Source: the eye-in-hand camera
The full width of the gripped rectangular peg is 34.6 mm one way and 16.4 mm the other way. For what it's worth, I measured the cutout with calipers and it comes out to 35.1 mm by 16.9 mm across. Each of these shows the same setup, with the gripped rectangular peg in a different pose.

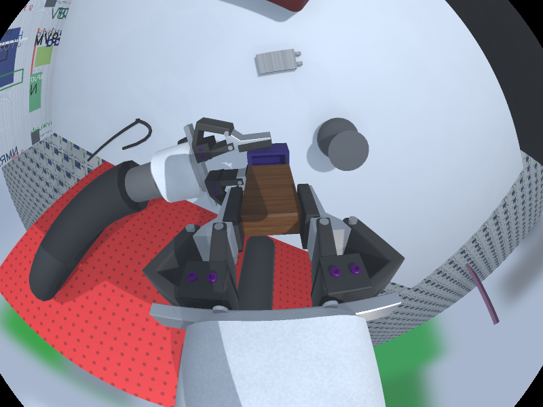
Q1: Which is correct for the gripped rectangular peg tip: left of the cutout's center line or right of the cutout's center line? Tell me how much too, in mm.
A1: 0 mm
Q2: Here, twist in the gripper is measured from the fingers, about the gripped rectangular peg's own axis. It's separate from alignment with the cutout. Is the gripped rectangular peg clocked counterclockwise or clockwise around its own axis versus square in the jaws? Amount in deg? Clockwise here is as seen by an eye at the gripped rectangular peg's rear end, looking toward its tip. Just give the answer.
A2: 0 deg
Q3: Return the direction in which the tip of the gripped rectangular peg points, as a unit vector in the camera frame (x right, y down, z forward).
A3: [-0.02, -0.59, 0.81]

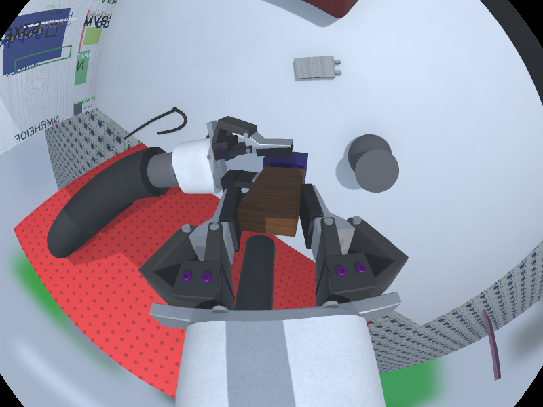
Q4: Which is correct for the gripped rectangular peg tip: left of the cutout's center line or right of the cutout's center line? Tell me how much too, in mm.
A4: right, 2 mm
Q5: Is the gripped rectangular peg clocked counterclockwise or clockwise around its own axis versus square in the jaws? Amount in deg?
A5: clockwise, 1 deg
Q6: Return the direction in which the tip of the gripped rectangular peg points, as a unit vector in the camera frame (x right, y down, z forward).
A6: [0.22, -0.54, 0.81]

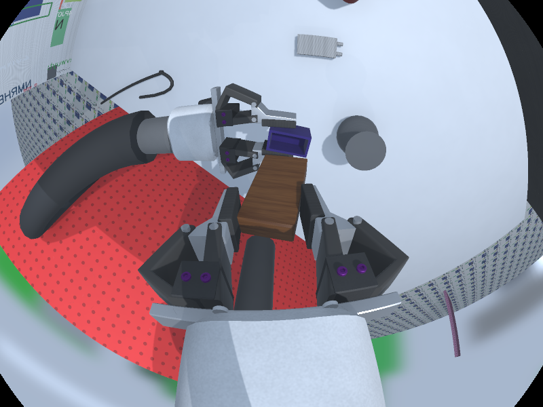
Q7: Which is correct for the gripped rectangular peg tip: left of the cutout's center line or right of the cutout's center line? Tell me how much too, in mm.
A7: left, 1 mm
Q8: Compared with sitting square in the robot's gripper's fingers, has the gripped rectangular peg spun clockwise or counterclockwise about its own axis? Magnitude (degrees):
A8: counterclockwise, 2 deg
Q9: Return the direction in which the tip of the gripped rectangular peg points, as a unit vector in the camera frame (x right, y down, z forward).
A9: [0.24, -0.73, 0.64]

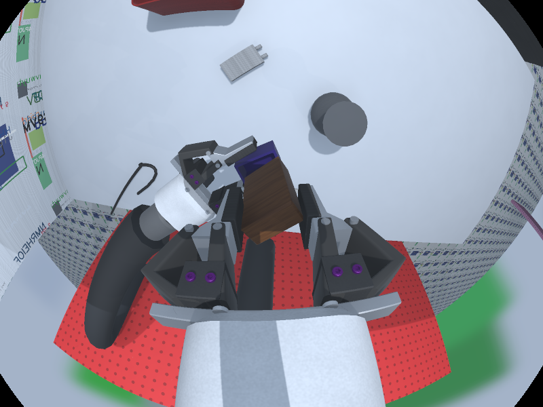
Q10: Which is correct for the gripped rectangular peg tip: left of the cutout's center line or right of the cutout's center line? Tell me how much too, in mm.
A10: right, 6 mm
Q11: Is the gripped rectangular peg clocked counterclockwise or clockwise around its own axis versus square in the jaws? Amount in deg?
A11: counterclockwise, 31 deg
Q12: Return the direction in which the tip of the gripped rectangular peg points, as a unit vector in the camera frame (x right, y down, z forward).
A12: [-0.07, -0.58, 0.81]

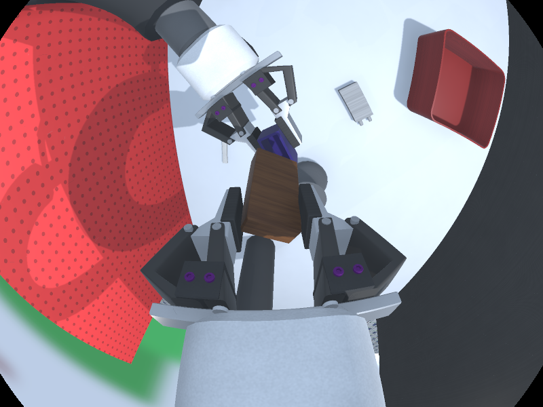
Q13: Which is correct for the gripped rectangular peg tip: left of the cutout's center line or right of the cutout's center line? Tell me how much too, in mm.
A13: left, 1 mm
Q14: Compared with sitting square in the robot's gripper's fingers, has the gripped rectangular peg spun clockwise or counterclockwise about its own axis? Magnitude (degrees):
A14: clockwise, 25 deg
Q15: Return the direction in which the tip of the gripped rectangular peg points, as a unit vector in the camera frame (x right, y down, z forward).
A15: [0.05, -0.78, 0.63]

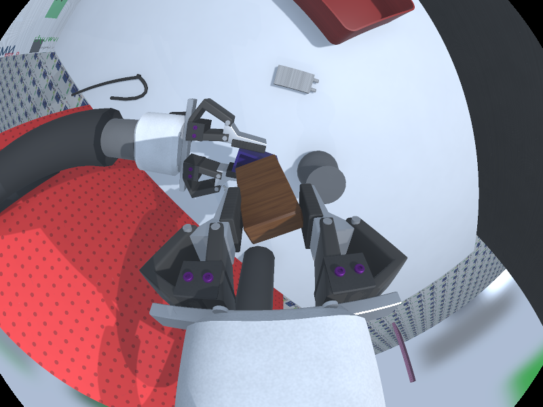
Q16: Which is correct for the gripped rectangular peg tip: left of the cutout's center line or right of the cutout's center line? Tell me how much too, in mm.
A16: right, 2 mm
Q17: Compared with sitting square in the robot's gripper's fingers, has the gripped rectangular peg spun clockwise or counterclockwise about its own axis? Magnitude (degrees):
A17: counterclockwise, 13 deg
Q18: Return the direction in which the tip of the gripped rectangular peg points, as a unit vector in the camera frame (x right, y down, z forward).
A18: [-0.20, -0.67, 0.72]

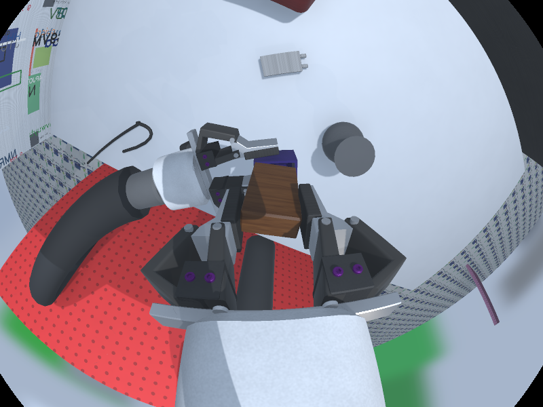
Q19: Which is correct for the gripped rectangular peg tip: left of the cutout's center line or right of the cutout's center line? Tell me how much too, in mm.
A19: left, 2 mm
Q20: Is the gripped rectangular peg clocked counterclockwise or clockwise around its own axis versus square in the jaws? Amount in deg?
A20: clockwise, 10 deg
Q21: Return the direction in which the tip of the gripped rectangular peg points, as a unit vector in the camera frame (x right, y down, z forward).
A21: [0.06, -0.59, 0.80]

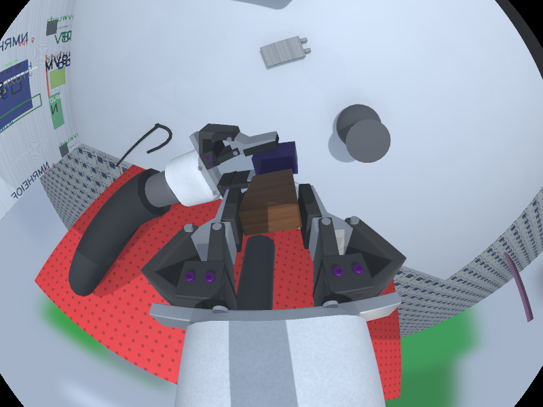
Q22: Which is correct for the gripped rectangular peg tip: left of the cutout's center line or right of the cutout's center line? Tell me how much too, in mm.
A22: right, 1 mm
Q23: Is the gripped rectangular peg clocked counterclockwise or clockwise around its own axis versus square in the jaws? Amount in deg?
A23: counterclockwise, 10 deg
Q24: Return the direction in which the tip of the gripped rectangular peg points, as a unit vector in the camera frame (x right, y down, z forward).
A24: [0.05, -0.45, 0.89]
